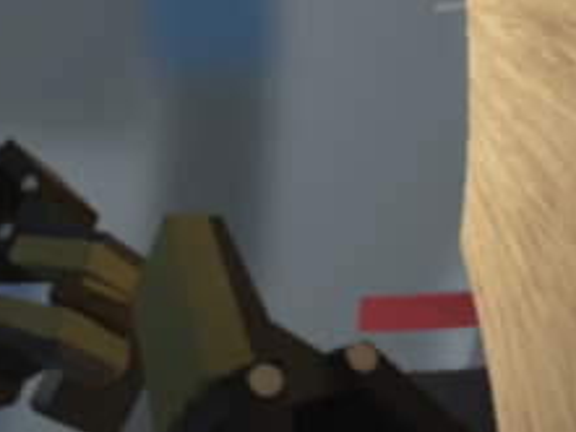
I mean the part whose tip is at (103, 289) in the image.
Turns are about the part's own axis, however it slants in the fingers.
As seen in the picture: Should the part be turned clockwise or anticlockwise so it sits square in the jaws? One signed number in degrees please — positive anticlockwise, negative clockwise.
7
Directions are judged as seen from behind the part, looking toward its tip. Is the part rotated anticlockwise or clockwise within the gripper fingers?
anticlockwise
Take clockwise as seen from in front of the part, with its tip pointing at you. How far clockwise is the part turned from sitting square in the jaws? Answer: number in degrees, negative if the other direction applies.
7
